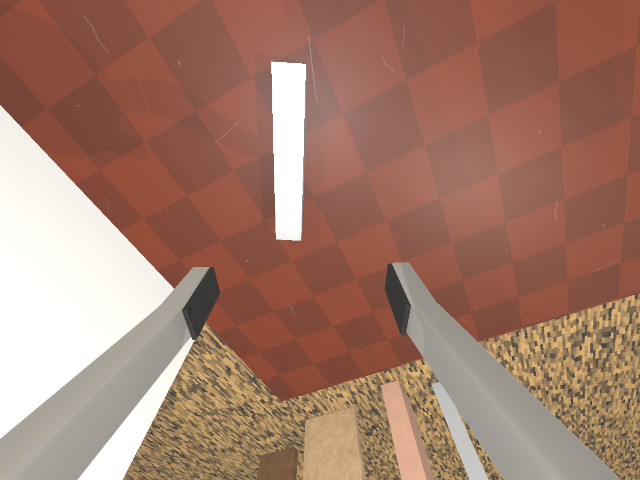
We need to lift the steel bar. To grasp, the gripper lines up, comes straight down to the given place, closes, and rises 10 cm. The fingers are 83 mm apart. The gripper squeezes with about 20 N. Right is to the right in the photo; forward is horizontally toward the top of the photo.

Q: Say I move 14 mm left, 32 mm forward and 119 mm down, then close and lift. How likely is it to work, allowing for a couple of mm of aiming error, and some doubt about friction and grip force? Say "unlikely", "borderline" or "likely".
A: borderline

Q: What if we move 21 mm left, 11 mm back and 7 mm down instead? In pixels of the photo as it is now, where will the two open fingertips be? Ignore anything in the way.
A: (186, 289) and (341, 286)

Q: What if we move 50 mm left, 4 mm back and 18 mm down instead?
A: (140, 267) and (288, 264)

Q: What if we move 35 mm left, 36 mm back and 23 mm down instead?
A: (185, 303) and (315, 301)

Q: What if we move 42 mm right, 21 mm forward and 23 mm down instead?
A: (304, 221) and (460, 218)

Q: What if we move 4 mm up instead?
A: (214, 284) and (387, 281)

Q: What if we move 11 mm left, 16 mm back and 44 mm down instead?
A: (227, 259) and (350, 257)

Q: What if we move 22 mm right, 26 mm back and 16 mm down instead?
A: (272, 299) and (411, 296)

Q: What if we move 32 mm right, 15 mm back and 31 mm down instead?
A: (290, 269) and (423, 266)
